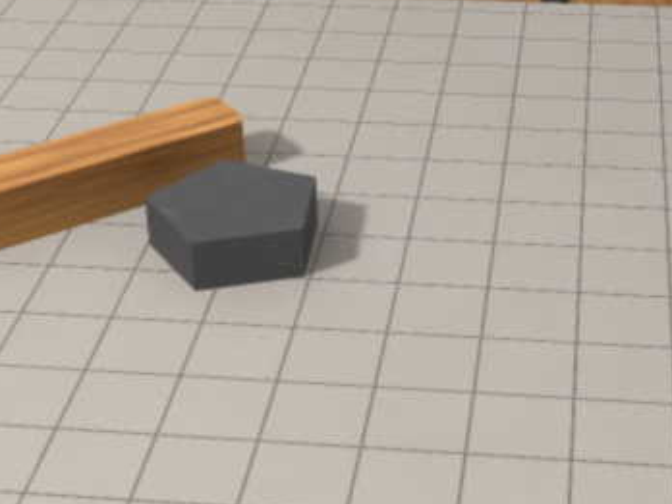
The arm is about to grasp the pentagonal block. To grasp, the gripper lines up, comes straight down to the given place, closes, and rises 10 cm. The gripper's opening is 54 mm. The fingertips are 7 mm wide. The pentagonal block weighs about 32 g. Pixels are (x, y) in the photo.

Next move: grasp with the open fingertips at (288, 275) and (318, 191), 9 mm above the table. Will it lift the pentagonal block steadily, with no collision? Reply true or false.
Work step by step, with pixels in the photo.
Way in: clear.
The fingers overlap it by 8 mm from their tips.
Width at the pads: 38 mm
Once gripped, the pads press on it about 20° from head-on.
Weight: about 32 g
Center of mass: (237, 223), 23 mm horizontally from the middle of where it's gripped
The pads can hold that.
Answer: true
